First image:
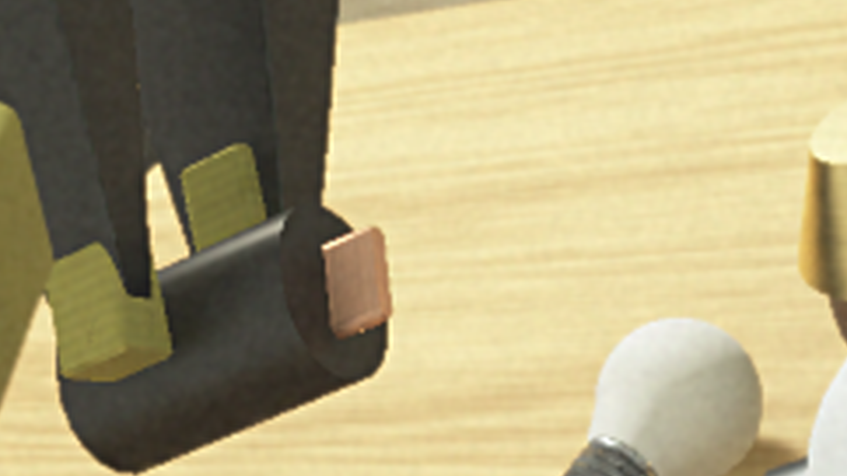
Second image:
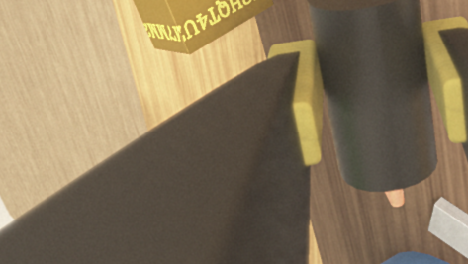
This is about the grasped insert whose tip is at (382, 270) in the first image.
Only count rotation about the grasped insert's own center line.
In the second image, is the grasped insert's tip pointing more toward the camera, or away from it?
away
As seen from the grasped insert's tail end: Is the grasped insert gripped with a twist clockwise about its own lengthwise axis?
no
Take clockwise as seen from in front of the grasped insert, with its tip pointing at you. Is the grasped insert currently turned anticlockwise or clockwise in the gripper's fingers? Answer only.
clockwise
